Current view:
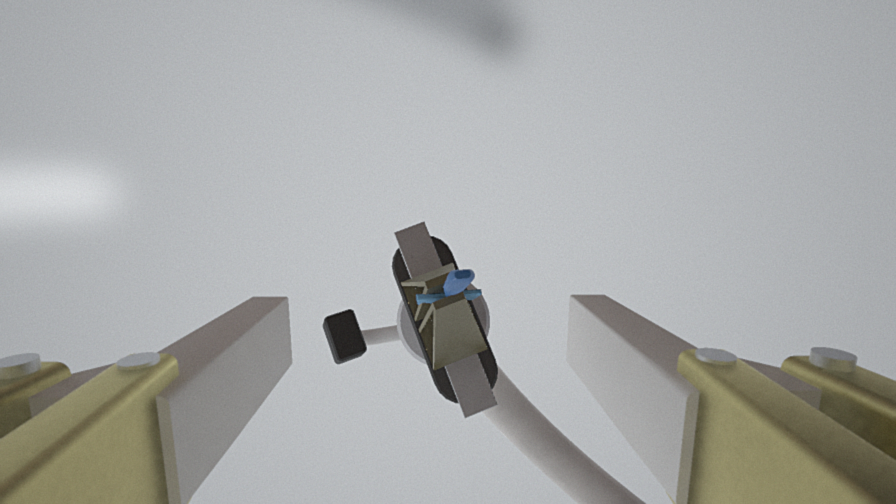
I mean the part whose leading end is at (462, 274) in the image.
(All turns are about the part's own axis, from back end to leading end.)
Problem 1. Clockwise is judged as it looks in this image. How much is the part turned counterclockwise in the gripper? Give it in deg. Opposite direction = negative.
-16
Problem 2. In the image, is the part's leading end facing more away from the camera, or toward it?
toward
